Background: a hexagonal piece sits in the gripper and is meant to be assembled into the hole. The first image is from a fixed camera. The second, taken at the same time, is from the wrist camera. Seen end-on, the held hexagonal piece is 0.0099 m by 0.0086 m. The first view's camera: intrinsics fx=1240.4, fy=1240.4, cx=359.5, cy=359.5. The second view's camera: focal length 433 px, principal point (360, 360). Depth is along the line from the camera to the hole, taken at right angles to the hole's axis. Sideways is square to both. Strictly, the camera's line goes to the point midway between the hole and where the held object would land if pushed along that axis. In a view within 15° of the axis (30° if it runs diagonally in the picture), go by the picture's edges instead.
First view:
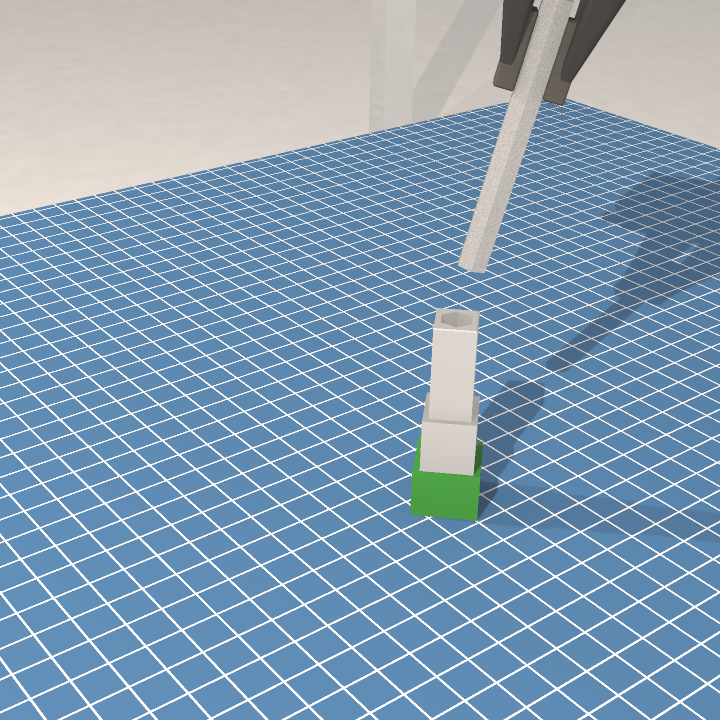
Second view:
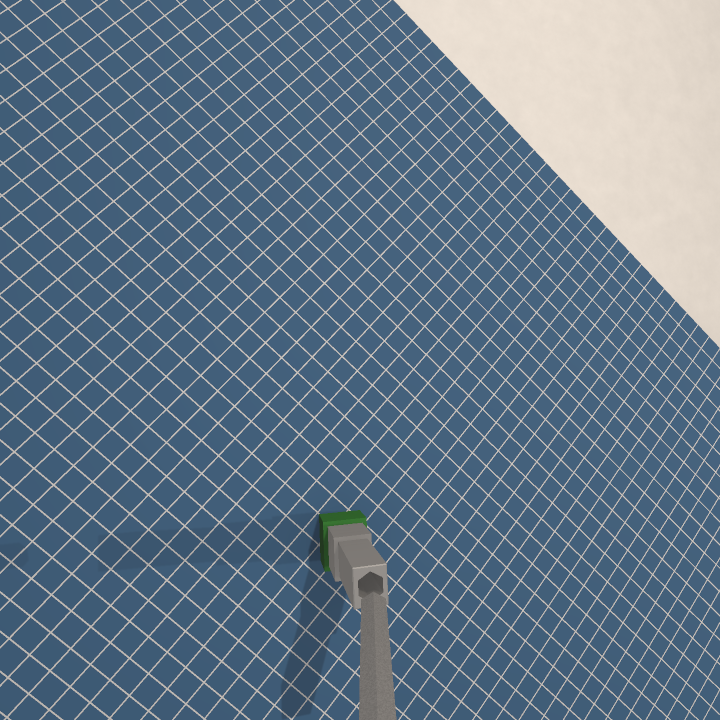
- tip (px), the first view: (471, 266)
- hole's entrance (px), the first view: (456, 319)
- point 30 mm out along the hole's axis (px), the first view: (462, 232)
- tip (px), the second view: (373, 605)
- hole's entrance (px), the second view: (370, 586)
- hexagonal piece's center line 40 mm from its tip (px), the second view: (376, 695)
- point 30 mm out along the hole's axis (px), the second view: (392, 624)
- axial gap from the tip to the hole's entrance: 19.4 mm
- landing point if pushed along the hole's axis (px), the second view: (361, 583)
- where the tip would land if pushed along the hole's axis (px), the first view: (467, 322)

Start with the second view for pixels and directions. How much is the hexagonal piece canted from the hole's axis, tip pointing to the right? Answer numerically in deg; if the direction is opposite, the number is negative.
14

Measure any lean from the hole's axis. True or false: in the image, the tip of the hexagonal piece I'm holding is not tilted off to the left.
True

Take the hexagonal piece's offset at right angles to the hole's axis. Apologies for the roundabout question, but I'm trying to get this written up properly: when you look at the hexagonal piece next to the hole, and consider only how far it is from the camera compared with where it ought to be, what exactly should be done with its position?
Move it farther from the camera
